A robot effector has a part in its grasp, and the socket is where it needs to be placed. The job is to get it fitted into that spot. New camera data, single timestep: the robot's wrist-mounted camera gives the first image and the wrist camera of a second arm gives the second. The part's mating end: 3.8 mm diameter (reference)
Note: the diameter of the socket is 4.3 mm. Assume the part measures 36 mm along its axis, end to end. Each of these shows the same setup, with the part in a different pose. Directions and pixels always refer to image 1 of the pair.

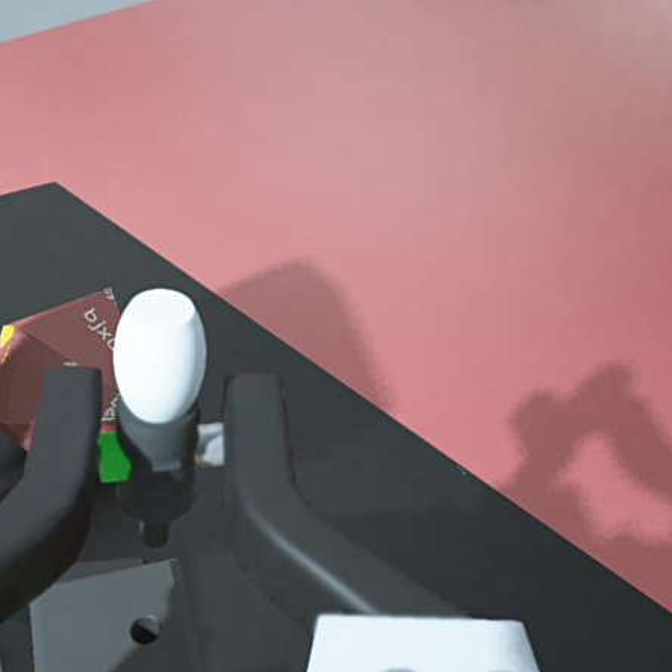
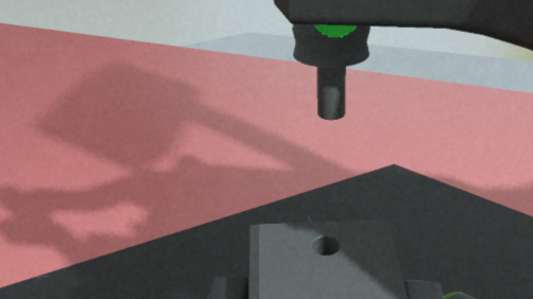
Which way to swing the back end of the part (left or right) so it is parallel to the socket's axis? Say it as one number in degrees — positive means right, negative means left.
-6
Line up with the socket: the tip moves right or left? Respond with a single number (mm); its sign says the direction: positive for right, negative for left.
-3
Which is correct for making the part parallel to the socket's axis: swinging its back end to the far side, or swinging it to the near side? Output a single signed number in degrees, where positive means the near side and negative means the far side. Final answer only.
1
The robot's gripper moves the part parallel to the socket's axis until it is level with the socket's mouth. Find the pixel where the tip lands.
(167, 628)

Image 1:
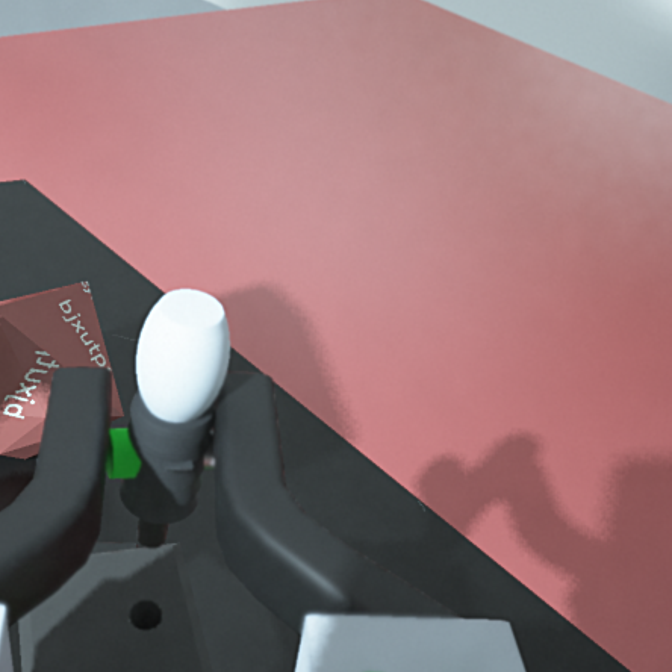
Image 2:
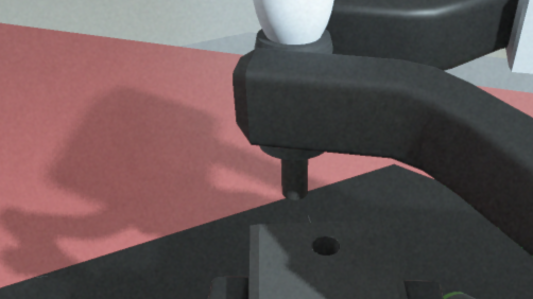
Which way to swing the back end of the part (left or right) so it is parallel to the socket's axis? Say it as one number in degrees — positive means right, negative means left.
-4
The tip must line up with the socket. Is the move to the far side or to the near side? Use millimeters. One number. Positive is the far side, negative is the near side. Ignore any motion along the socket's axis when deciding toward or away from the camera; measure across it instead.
-5
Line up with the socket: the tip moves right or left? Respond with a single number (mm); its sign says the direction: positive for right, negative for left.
0
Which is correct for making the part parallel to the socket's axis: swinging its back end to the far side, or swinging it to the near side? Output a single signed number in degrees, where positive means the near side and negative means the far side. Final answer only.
1
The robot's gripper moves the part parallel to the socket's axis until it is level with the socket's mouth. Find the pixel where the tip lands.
(148, 583)

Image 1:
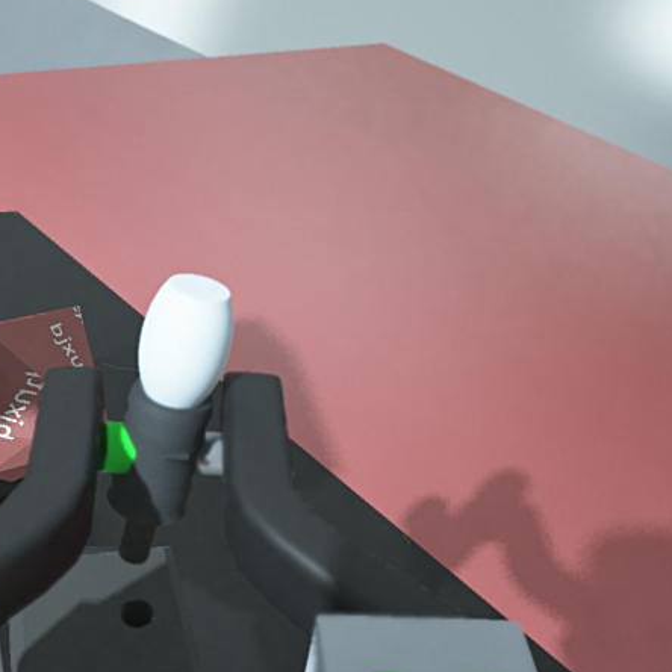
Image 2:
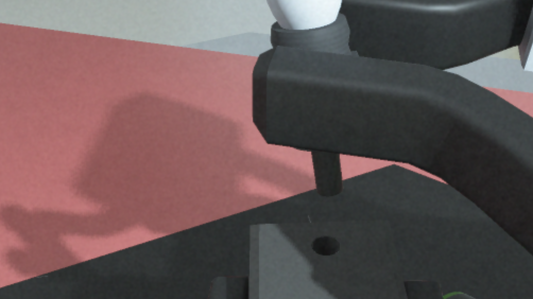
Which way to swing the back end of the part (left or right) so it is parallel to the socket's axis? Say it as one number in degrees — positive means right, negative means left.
-7
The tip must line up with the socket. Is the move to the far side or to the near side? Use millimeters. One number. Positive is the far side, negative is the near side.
0
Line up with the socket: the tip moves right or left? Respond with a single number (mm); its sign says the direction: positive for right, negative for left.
1
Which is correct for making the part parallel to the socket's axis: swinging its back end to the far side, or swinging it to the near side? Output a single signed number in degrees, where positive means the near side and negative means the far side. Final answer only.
9
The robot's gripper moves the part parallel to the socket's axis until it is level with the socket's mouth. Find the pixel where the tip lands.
(128, 615)

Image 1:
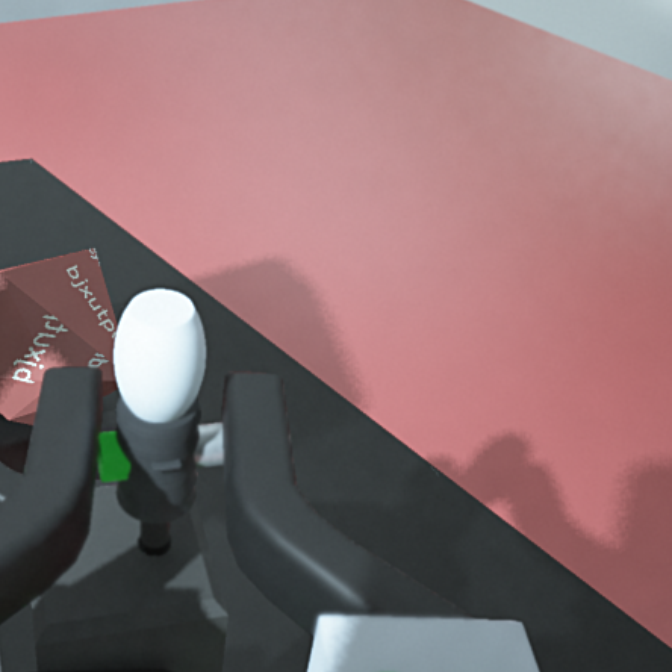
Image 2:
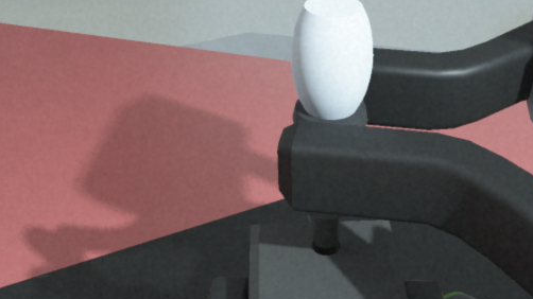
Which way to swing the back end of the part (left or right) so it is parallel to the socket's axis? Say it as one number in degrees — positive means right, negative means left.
0
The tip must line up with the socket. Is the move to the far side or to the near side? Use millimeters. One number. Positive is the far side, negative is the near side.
0
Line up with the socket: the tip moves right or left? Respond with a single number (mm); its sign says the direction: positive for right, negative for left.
0
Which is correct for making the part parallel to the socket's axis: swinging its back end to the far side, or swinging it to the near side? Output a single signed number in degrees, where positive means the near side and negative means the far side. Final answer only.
0
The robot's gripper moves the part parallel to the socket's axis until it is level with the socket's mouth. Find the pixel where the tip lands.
(154, 542)
